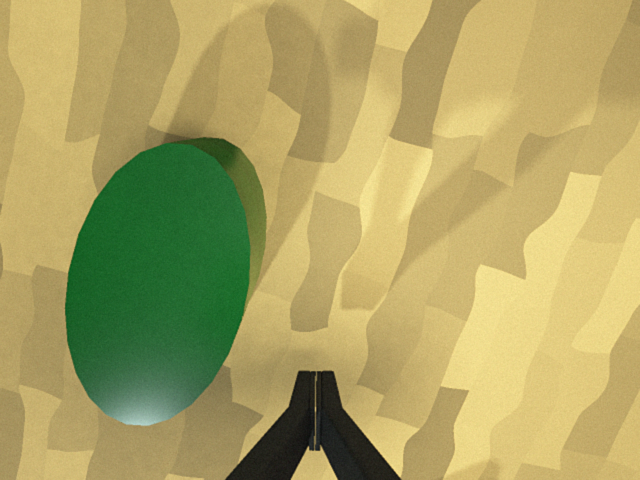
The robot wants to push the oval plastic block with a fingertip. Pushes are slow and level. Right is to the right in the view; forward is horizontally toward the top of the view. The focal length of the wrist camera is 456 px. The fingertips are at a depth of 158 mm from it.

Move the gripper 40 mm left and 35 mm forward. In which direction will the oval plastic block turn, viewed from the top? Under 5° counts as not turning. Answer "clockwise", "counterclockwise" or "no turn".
no turn

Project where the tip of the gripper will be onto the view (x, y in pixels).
[191, 296]

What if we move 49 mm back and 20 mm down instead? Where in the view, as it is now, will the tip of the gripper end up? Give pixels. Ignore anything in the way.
[316, 466]

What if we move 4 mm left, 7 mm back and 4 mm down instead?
[303, 401]
